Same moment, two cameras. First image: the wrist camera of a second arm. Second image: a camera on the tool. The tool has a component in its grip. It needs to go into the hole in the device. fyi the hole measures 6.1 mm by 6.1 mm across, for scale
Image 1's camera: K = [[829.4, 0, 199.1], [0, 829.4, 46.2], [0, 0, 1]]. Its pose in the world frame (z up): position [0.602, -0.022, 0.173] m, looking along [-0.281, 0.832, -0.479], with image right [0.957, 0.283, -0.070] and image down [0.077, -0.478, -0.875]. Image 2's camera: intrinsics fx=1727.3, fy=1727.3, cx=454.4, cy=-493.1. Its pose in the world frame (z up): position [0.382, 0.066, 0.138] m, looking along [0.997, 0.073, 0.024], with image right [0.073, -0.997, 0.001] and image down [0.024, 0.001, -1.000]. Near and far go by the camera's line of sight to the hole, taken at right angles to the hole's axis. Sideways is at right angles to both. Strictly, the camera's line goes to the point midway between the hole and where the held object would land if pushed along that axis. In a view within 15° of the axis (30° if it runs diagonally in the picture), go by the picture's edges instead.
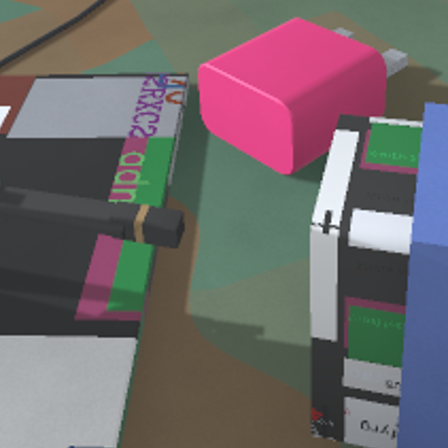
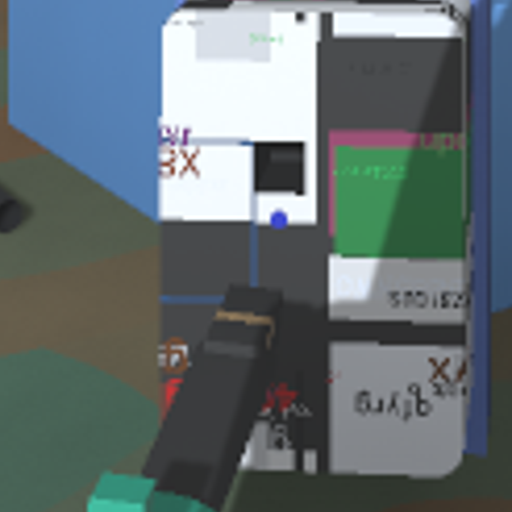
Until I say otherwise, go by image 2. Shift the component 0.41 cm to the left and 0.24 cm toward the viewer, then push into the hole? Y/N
No. Swing the component's tail end 3° away from the viewer, pivoting on its leading end. Roll it 6° anticlockwise, as seen from its tail end. Then make that move, and slide it straight in.
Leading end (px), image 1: (180, 230)
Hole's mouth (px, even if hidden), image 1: (329, 226)
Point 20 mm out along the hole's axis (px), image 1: (228, 212)
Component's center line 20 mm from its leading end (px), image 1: (87, 214)
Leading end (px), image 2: (254, 313)
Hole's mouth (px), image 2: (279, 167)
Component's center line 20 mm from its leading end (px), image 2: (217, 402)
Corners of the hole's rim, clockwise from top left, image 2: (253, 140), (305, 142), (305, 194), (253, 193)
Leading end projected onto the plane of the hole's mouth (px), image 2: (302, 201)
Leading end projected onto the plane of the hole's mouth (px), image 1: (327, 251)
